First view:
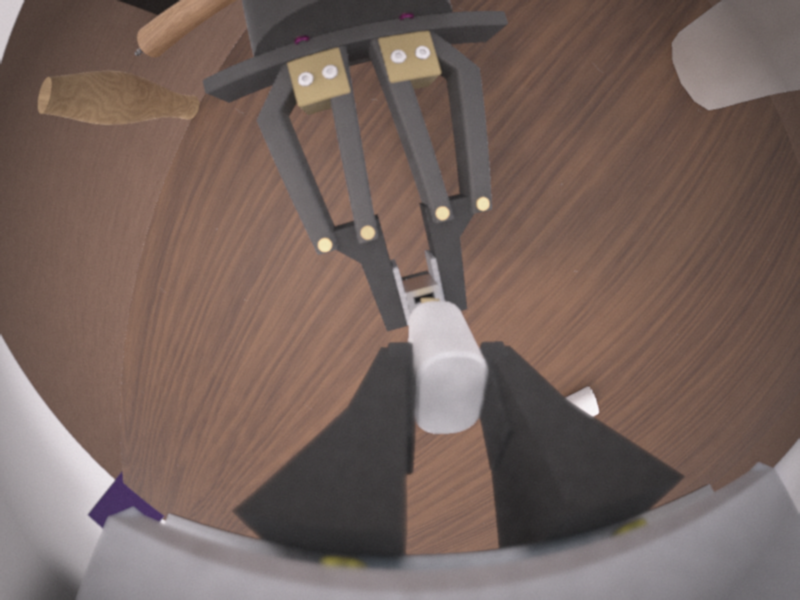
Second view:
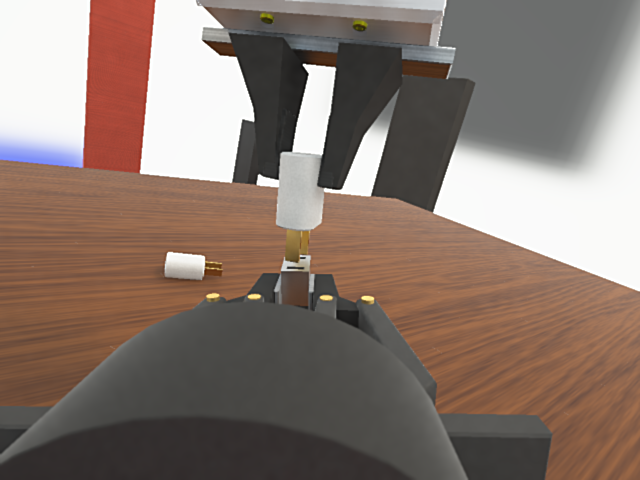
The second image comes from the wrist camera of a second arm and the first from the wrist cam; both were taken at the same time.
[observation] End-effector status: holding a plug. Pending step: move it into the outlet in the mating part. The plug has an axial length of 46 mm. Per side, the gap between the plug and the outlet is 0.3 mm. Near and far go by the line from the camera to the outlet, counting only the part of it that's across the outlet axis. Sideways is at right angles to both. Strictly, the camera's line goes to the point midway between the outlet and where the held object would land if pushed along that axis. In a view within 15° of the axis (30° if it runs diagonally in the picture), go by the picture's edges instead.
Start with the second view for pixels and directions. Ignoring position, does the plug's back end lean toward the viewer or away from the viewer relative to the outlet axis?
Away
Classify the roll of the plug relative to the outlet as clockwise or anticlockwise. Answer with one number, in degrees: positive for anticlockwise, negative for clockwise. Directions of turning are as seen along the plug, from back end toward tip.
-14
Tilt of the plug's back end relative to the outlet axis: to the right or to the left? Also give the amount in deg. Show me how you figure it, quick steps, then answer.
Tip at (296, 257)
30 mm back along its center line: (302, 190)
If it were straight, that would be at (296, 191)
The difference has a component of 5.9 px to the right
At about 2.36 px/mm, that's 5.9 / 2.36 = 2.5 mm
Its back end leans asin(2.5 / 30) = 5° that way, so its tip points to the left
Answer: 5° right
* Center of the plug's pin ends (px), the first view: (429, 316)
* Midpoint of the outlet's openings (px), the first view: (428, 314)
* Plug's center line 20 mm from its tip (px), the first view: (437, 344)
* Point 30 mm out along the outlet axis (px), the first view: (447, 352)
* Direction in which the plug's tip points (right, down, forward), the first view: [-0.03, -0.37, 0.93]
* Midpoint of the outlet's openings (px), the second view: (296, 262)
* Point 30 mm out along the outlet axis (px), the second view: (296, 196)
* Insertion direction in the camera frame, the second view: [-0.01, 0.95, 0.30]
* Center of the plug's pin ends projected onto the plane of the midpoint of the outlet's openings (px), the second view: (296, 262)
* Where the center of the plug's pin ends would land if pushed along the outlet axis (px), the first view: (428, 314)
